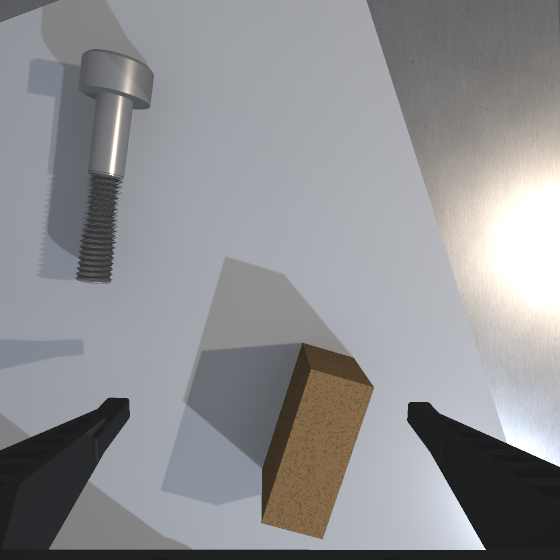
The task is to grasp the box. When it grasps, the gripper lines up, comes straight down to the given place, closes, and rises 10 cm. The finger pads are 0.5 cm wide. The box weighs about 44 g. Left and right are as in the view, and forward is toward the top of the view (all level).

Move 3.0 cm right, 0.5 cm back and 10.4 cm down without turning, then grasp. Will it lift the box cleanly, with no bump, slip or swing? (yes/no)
no

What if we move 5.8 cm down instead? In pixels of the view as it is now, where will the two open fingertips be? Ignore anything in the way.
(168, 358) and (368, 362)

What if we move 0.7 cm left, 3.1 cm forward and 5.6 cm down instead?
(150, 295) and (355, 299)
